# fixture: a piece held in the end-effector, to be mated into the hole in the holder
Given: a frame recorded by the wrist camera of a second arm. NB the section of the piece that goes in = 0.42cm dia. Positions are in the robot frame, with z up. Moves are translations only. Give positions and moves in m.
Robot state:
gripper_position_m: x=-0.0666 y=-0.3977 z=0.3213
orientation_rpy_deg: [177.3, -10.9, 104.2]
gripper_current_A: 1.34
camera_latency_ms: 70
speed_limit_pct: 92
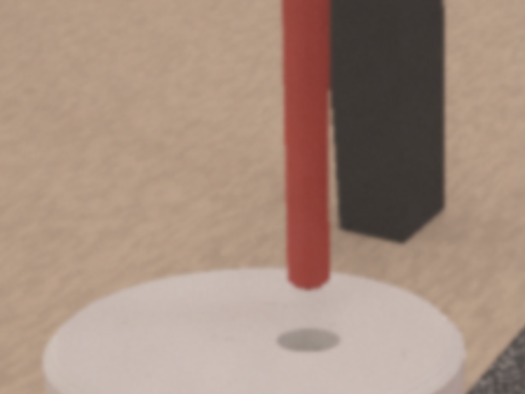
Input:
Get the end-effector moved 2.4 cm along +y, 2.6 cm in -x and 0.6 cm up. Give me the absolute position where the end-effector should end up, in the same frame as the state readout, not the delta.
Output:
x=-0.0926 y=-0.3737 z=0.3273
